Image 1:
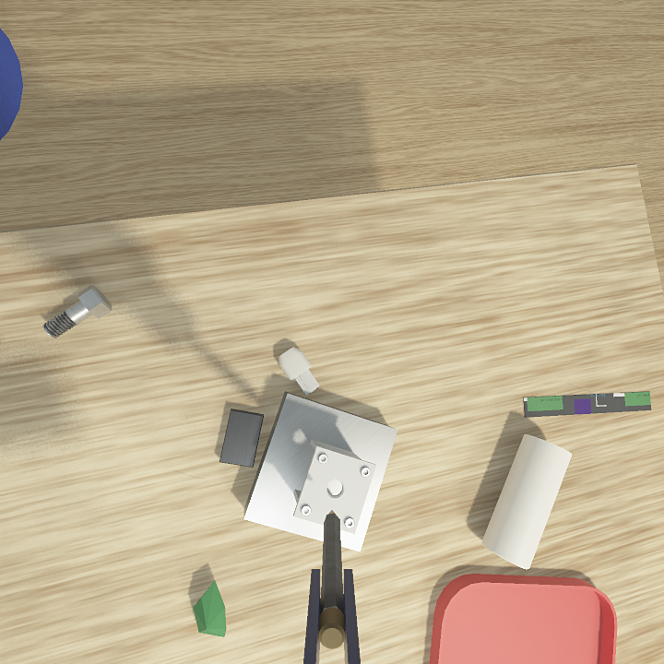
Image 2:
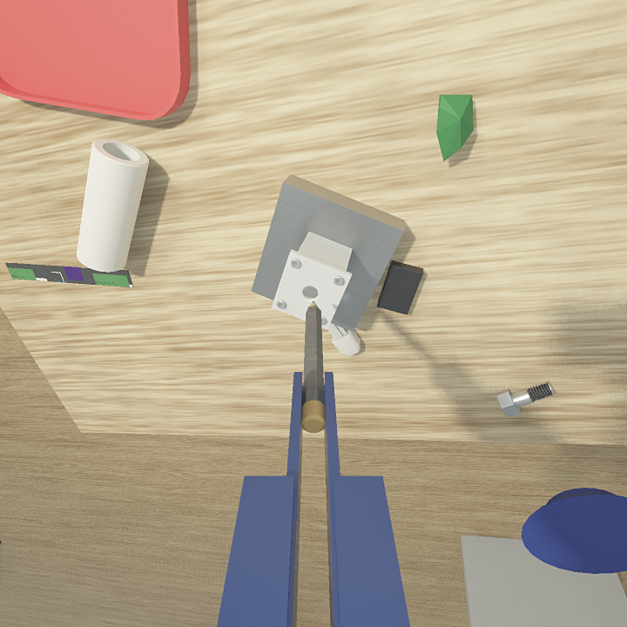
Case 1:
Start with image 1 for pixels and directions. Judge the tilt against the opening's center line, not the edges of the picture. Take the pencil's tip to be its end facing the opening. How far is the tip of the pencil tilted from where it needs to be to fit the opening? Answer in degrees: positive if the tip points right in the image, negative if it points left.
+10.8°
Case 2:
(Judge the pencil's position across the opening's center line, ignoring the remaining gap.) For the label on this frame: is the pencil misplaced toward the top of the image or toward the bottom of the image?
Bottom
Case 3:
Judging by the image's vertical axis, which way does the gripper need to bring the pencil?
Up
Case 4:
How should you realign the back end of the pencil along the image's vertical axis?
Tilt it up
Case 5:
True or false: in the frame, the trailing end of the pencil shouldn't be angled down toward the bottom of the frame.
True
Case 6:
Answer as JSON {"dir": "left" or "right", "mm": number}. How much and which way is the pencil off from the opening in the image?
{"dir": "left", "mm": 5.6}
